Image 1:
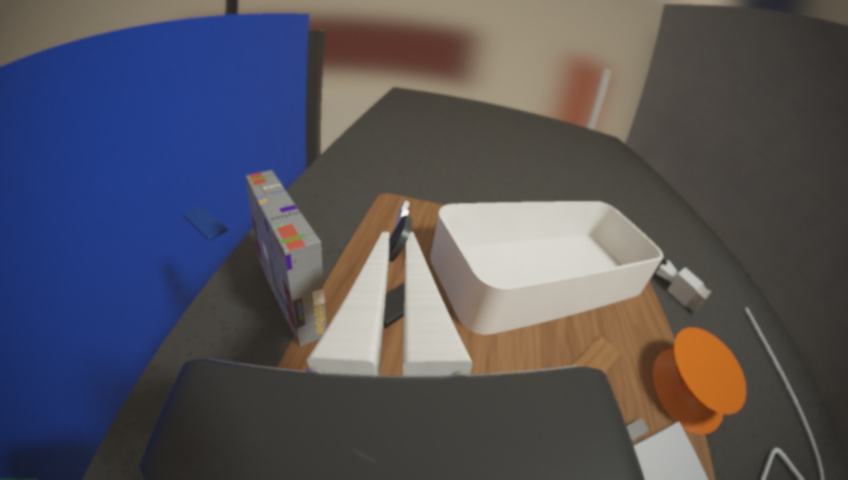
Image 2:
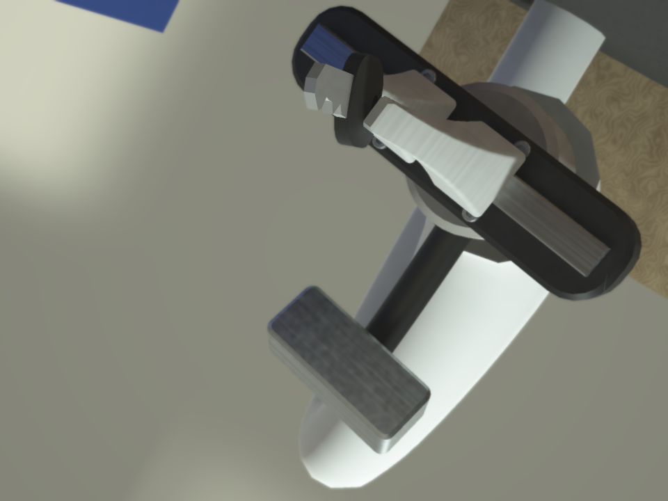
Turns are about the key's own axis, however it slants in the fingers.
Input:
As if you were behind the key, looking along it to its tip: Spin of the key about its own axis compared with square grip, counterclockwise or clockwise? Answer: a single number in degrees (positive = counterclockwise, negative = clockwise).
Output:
-27.7

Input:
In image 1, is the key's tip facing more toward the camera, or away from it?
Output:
away
